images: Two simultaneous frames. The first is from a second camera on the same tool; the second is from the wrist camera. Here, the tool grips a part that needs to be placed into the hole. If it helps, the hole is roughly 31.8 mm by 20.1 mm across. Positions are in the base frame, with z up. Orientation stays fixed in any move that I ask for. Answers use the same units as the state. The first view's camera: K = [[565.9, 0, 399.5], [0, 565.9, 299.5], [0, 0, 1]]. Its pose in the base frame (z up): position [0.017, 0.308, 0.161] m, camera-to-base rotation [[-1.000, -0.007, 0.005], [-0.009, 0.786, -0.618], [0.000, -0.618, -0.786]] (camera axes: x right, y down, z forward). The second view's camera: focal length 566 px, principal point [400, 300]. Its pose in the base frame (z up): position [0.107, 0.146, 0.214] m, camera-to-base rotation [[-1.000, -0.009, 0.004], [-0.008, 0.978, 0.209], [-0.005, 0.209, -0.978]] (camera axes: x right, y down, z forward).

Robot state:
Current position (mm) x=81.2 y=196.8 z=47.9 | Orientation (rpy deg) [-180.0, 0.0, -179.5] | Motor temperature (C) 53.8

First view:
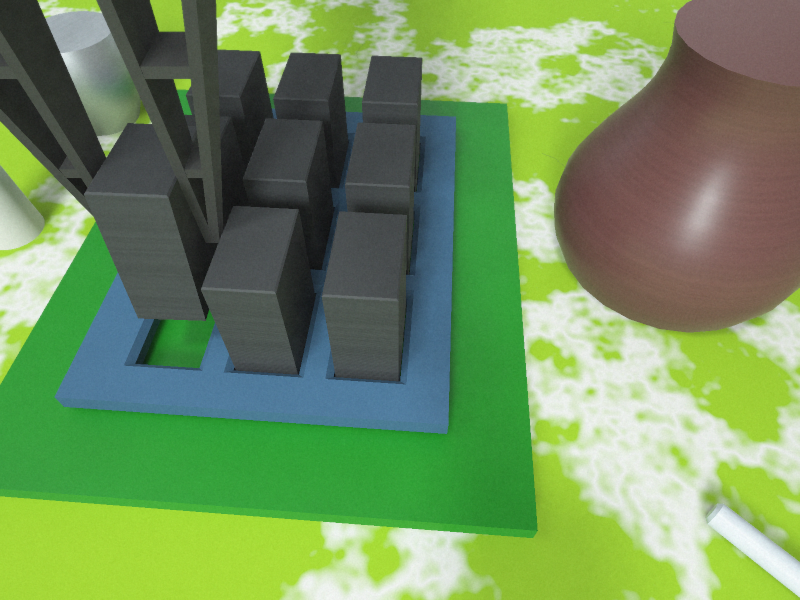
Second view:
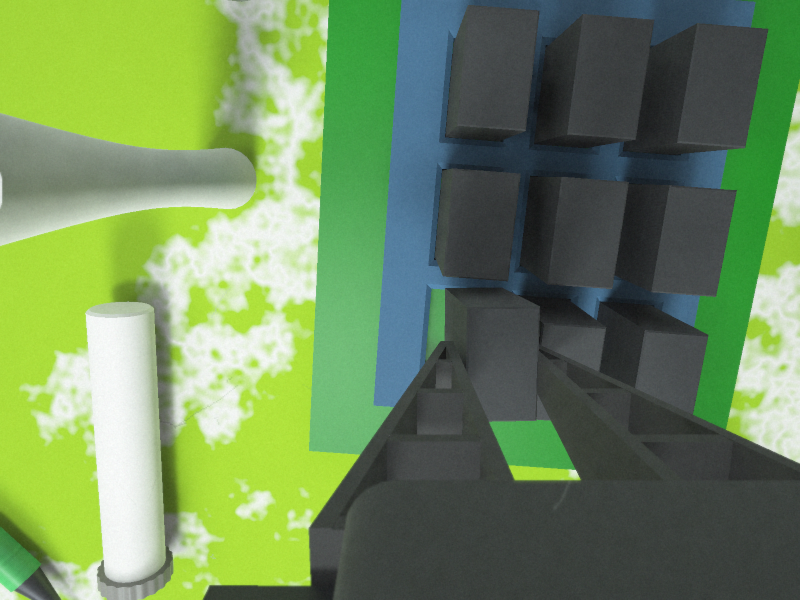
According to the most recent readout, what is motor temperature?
53.8 C
